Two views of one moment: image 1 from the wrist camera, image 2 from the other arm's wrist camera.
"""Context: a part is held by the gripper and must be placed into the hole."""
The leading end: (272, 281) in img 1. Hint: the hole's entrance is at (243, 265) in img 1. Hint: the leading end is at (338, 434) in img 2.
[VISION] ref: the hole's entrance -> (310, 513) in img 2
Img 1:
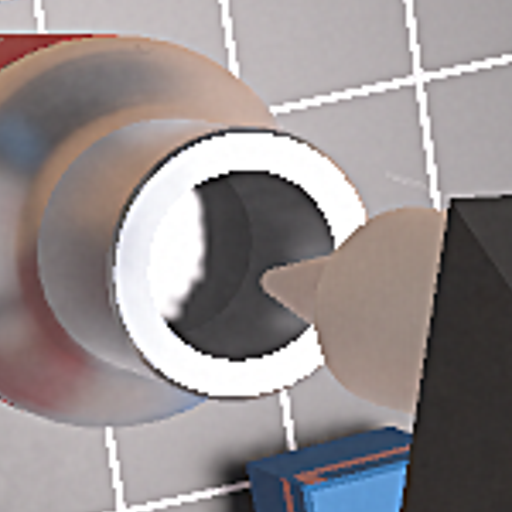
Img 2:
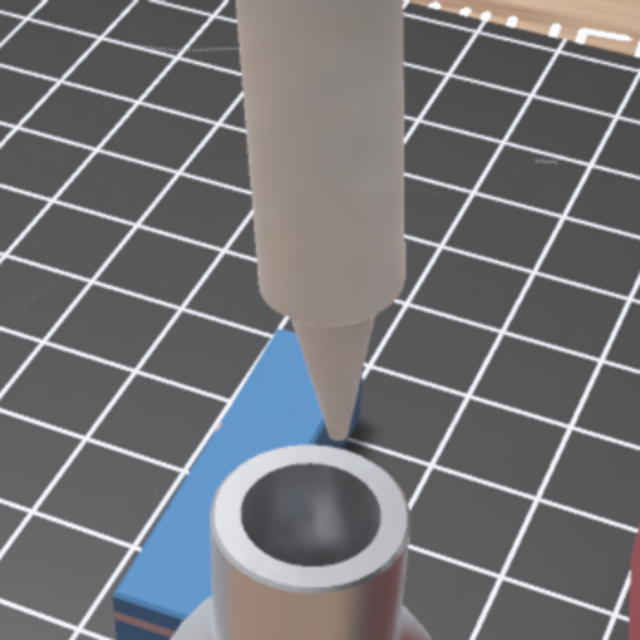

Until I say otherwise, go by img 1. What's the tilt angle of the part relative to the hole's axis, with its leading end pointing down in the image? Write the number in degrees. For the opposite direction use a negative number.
1
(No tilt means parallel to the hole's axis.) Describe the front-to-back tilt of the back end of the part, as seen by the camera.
Leaning away from the camera
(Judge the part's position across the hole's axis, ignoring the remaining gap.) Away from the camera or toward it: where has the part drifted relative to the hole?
Toward it
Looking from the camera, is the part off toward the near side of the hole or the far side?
Near side
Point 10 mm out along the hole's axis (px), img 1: (299, 279)
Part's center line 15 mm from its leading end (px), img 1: (392, 304)
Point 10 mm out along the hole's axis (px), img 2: (314, 437)
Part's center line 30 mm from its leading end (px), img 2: (325, 135)
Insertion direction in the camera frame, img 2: [-0.01, 0.66, 0.75]
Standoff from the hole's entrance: 12.0 mm
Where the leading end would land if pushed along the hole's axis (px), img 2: (332, 526)
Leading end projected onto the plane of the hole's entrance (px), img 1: (206, 264)
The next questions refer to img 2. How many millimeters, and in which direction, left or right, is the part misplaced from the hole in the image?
2.1 mm, right
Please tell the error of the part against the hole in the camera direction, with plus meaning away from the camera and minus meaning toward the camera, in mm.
-1.5 mm
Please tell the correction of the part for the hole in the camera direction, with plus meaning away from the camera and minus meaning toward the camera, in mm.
+1.5 mm
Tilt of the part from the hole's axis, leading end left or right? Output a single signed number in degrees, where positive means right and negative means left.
5
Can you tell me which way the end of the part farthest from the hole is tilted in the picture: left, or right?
Left
